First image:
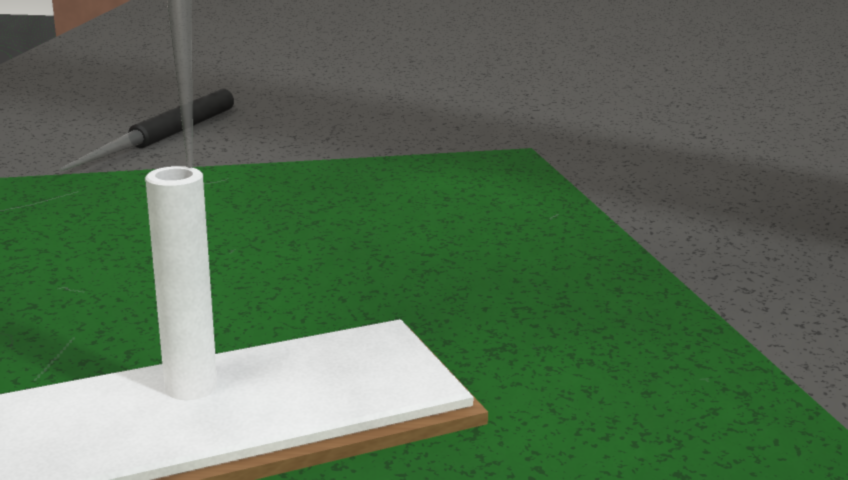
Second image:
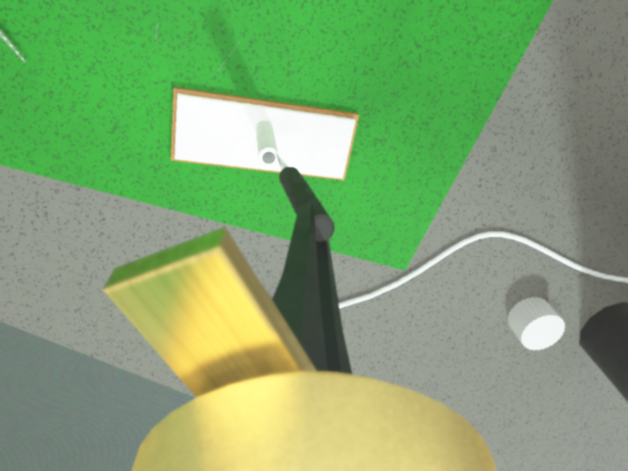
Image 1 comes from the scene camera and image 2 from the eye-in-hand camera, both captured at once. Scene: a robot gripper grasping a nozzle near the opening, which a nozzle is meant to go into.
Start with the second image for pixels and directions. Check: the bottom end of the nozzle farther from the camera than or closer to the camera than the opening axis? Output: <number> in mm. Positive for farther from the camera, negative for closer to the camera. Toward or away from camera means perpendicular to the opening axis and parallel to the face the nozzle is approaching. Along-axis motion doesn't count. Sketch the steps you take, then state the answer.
The second image: tip at (276, 154), opening at (268, 157)
The first image: tip at (190, 167), opening at (174, 174)
Let g be the gap along the axis, d the offset away from the second image's camera, and s the offset to the right in the second image
s ≈ 4.7 mm
In the second image it looks -1.3 mm out along the axis: 0.36 g + 0.93 d - 0.02 s = -1.3
In the first image it looks 1.3 mm out along the axis: 0.95 g - 0.28 d + 0.15 s = 1.3
Solving: g = 0.2 mm, d = -1.4 mm
Final answer: -1.4
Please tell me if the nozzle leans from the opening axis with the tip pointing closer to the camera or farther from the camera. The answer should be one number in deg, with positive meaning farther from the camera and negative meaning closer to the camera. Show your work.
If it were straight, the nozzle would be seen about 21° from end-on
It's seen about 14° from end-on
Its tail end leans 21 - 14 = 7° closer to the camera, so its tip points farther from the camera
Final answer: 7
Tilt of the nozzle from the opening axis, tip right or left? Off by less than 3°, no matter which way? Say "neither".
left
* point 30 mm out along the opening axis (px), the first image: (162, 29)
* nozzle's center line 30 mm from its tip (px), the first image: (180, 22)
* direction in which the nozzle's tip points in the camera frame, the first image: [0.01, 0.97, 0.24]
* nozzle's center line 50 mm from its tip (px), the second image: (290, 178)
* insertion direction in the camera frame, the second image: [-0.14, -0.50, 0.85]
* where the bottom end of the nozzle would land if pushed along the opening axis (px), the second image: (276, 154)
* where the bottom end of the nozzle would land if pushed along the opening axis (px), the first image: (190, 168)
